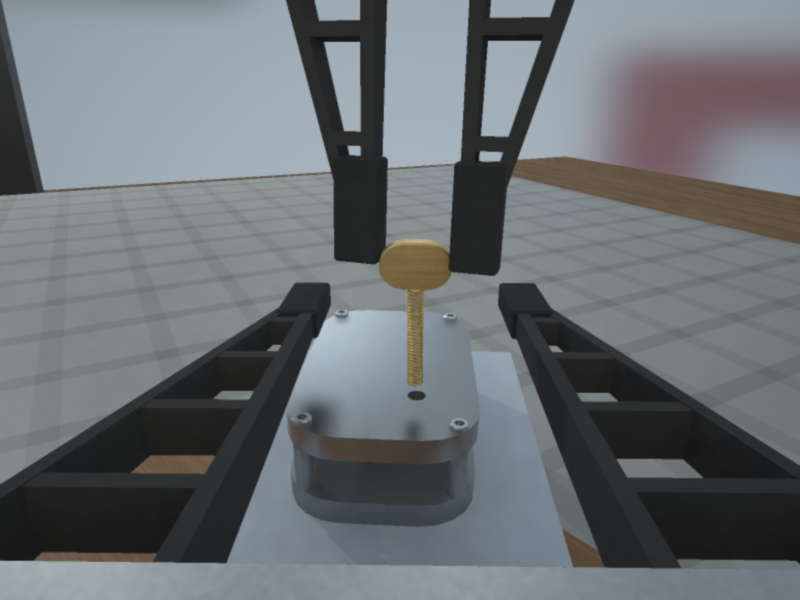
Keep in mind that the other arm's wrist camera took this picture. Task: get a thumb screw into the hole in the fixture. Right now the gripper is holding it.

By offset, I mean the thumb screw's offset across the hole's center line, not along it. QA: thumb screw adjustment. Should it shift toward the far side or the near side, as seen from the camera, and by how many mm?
Far side, 3.8 mm
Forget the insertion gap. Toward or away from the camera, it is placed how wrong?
Too much toward the camera
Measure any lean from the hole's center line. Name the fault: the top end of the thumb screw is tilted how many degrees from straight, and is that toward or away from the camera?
6.4 degrees toward the camera
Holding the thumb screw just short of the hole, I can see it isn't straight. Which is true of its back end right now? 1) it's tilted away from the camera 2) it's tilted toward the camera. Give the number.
2
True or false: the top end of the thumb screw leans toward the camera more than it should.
True
